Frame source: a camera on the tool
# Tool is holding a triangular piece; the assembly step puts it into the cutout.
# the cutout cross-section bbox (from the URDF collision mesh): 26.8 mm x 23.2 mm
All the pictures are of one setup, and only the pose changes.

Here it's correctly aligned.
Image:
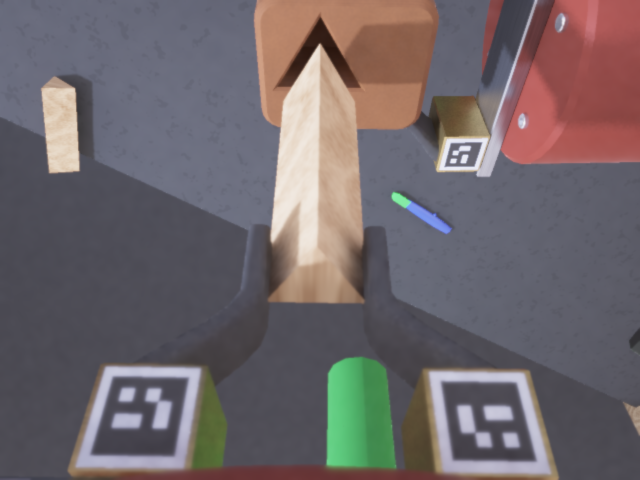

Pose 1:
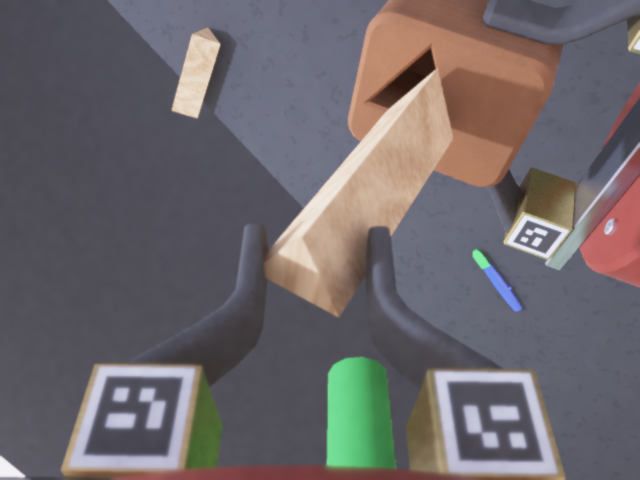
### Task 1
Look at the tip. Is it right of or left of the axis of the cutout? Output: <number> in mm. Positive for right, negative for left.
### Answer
4.1
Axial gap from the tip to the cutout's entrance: 3.4 mm
